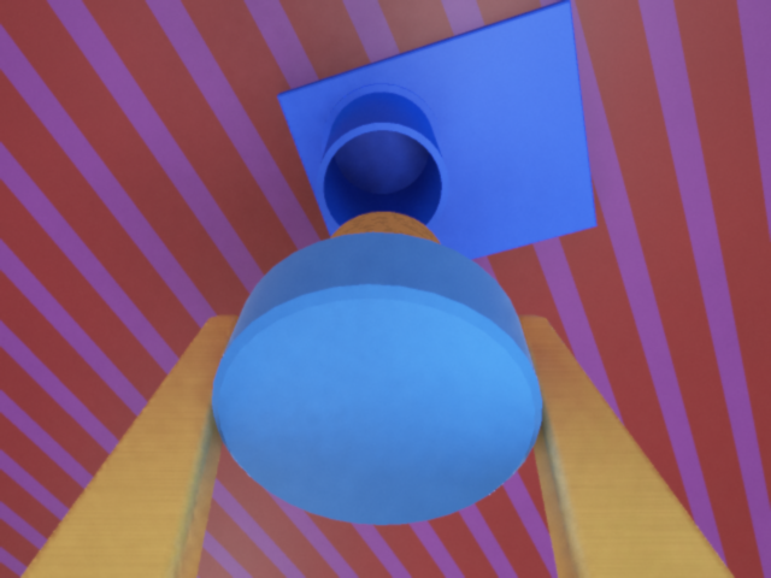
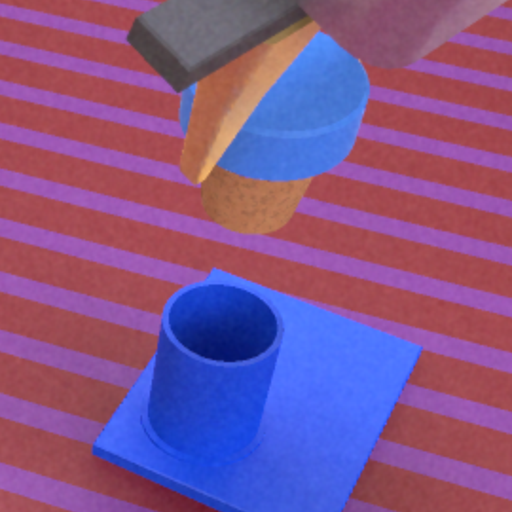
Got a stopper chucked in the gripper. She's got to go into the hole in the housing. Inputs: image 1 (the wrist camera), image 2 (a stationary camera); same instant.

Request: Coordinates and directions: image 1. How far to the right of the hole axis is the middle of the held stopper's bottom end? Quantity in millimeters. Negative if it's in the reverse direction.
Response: -0.1
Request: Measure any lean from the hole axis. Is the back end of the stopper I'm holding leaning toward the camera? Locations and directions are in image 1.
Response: No.
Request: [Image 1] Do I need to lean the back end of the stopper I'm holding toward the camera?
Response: Yes.
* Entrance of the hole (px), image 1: (382, 189)
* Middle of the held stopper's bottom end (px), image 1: (383, 268)
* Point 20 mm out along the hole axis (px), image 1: (383, 223)
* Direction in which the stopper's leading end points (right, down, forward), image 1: [0.04, -0.54, 0.84]
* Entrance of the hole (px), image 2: (222, 322)
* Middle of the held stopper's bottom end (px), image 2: (247, 201)
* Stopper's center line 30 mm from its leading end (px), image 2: (272, 97)
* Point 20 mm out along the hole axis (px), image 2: (235, 264)
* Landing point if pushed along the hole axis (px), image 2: (222, 322)
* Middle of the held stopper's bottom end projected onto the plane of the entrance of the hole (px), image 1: (382, 189)
